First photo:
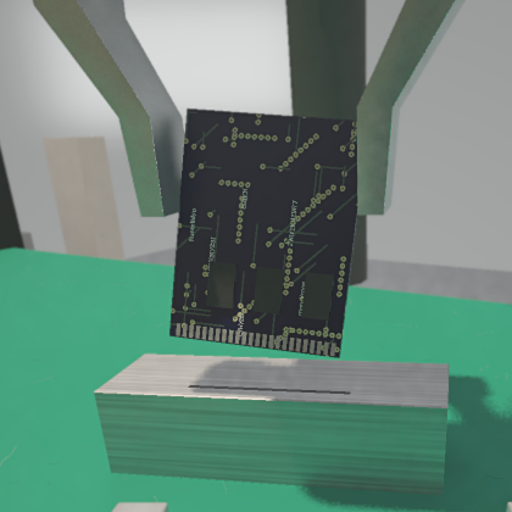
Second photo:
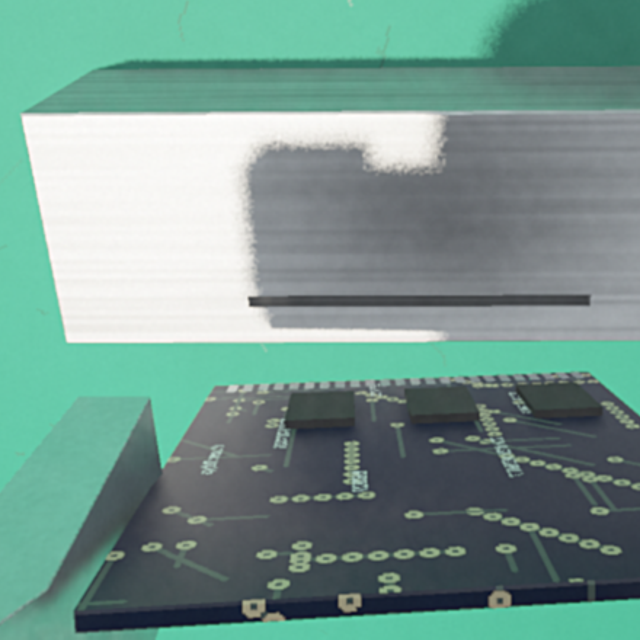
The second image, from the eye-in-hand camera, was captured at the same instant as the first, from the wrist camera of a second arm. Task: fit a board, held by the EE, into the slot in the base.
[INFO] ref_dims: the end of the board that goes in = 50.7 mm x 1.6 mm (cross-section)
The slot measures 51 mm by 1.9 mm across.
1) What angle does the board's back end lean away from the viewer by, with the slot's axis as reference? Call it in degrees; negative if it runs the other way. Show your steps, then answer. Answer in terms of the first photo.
If it were straight, the board would be seen about 72° from end-on
It's seen about 87° from end-on
Its back end leans 87 - 72 = 15° away from the viewer, so its leading end points toward the viewer
Answer: 15
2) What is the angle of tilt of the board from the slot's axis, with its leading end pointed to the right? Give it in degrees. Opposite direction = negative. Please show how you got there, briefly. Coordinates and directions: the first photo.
Leading end at [253, 346]
50 mm back along its center line: [271, 164]
If it were straight, that would be at [236, 157]
The difference has a component of 35.0 px to the right
At about 3.81 px/mm, that's 35.0 / 3.81 = 9.2 mm
Its back end leans asin(9.2 / 50) = 11° that way, so its leading end points to the left
Answer: -11
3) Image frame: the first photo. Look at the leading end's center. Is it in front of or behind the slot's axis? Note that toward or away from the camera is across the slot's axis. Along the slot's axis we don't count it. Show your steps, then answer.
The first photo: leading end at [253, 346], slot at [267, 389]
The second photo: leading end at [404, 383], slot at [418, 301]
Let g be the gap along the axis, d the offset away from the first photo's camera, and s the offset to the right in the first photo
s ≈ -3.2 mm
In the first photo it looks 12.5 mm out along the axis: 0.93 g + 0.37 d = 12.5
In the second photo it looks 11.3 mm out along the axis: 0.44 g - 0.84 d - 0.32 s = 11.3
Solving: g = 15.2 mm, d = -4.3 mm
Answer: in front
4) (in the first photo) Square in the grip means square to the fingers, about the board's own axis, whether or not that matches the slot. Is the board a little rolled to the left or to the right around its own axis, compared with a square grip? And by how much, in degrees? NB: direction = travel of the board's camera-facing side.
right, 1°
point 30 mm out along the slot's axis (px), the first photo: [259, 291]
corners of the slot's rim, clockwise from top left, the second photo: [249, 295], [589, 294], [588, 306], [250, 307]
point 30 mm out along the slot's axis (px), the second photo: [414, 411]
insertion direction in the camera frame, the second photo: [0.01, -0.43, 0.91]
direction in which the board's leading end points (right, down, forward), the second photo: [-0.09, -0.13, 0.99]
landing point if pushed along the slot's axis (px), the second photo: [407, 331]
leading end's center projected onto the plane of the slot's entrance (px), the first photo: [257, 395]
